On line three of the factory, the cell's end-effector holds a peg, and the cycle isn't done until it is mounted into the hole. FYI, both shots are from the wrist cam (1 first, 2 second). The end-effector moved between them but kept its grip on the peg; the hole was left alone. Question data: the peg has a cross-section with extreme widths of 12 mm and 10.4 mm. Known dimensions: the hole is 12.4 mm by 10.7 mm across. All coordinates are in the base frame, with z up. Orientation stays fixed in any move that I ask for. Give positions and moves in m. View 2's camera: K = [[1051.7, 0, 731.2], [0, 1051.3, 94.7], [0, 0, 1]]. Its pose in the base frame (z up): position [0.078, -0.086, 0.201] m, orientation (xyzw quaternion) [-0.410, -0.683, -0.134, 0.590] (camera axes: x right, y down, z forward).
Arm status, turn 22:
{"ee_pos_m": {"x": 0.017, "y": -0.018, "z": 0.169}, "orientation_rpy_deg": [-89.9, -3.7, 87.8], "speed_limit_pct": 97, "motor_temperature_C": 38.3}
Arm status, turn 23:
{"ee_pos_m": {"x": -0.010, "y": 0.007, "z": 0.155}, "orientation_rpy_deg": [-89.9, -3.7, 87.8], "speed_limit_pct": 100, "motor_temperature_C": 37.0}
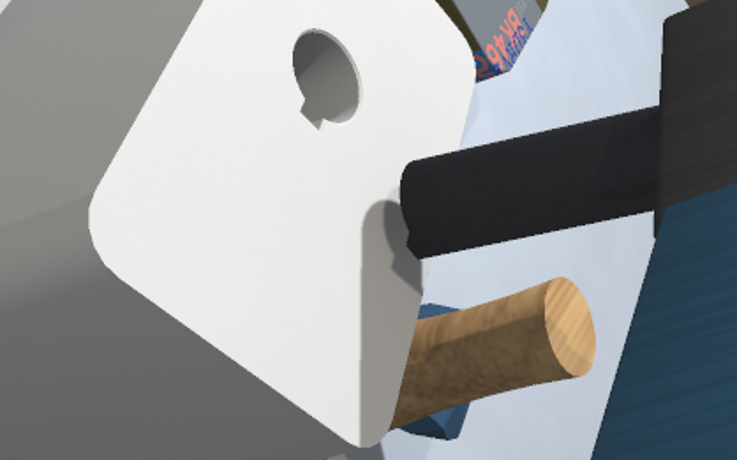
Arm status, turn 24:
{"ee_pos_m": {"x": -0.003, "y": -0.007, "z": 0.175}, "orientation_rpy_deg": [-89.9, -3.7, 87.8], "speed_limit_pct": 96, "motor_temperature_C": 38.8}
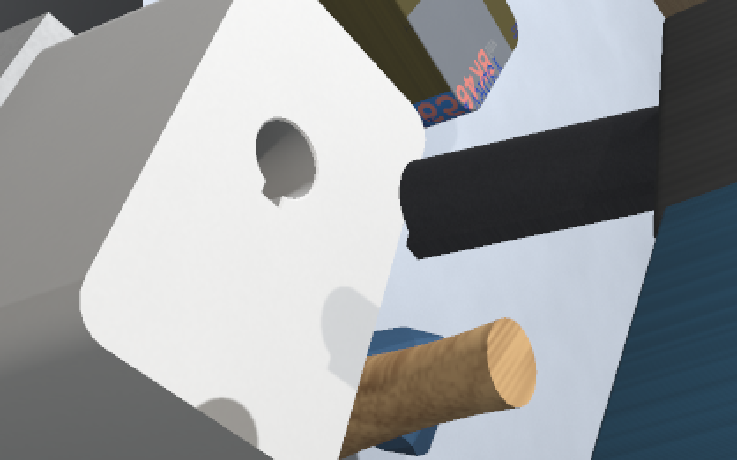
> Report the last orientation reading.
[-89.9, -3.7, 87.8]

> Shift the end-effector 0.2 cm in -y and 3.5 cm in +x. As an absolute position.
{"x": 0.032, "y": -0.009, "z": 0.175}

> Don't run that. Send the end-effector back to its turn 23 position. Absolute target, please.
{"x": -0.010, "y": 0.007, "z": 0.155}
